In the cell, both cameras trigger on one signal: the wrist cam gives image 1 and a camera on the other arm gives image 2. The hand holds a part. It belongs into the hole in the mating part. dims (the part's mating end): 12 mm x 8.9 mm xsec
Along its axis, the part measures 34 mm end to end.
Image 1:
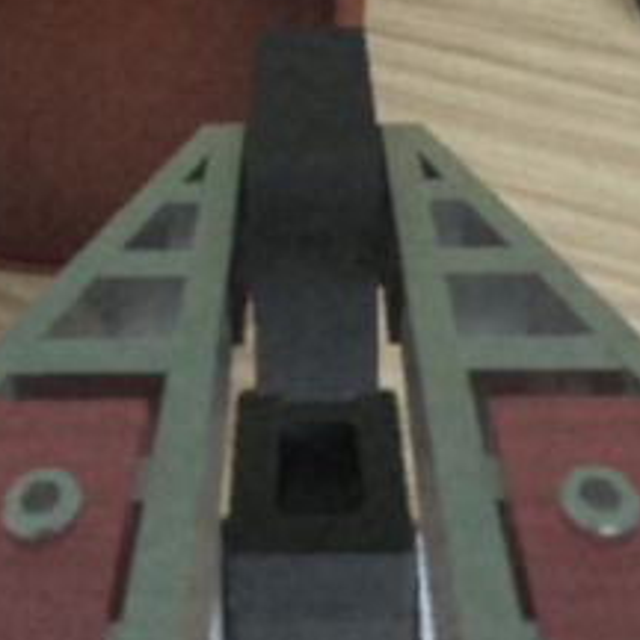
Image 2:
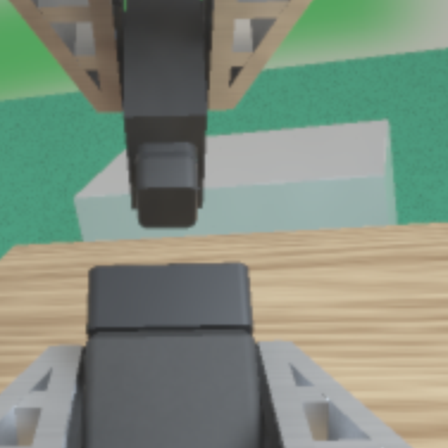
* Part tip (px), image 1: [316, 359]
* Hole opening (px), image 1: [318, 463]
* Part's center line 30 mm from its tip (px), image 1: [312, 118]
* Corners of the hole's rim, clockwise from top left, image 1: [277, 419], [357, 418], [363, 512], [274, 513]
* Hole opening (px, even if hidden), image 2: [169, 302]
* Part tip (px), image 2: [167, 209]
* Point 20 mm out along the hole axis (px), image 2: [166, 179]
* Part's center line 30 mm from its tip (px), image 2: [164, 54]
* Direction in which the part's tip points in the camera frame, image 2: [0.01, 0.84, -0.54]
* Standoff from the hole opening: 1.49 cm
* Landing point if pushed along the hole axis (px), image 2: [169, 302]
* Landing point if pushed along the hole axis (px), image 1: [318, 463]
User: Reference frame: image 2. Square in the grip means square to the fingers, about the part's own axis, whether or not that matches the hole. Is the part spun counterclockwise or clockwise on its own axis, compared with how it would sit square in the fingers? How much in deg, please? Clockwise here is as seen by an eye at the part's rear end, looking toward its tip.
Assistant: 0 degrees
